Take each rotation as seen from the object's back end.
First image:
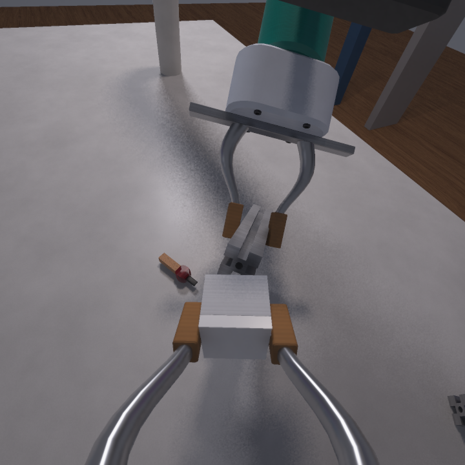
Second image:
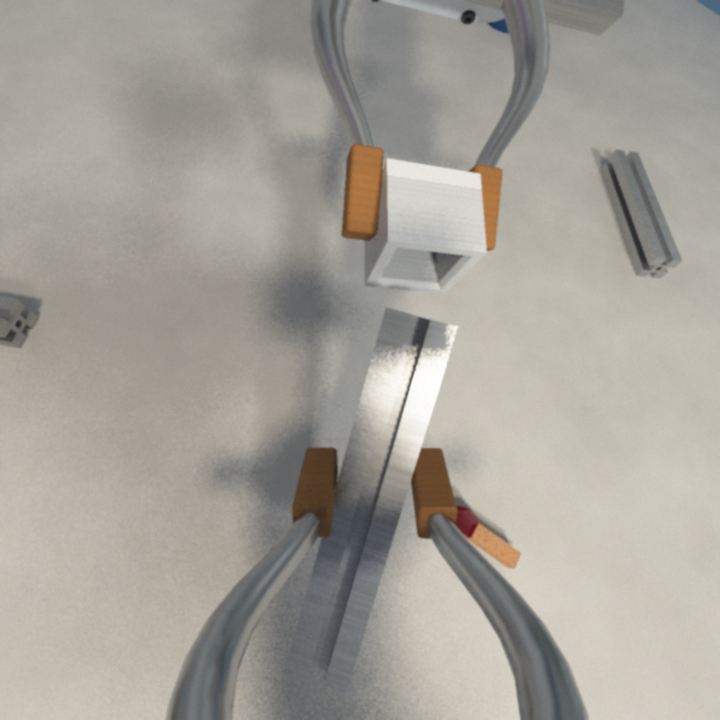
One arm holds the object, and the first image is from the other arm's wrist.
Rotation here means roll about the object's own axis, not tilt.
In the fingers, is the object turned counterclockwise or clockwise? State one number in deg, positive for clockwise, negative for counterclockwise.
-4.9
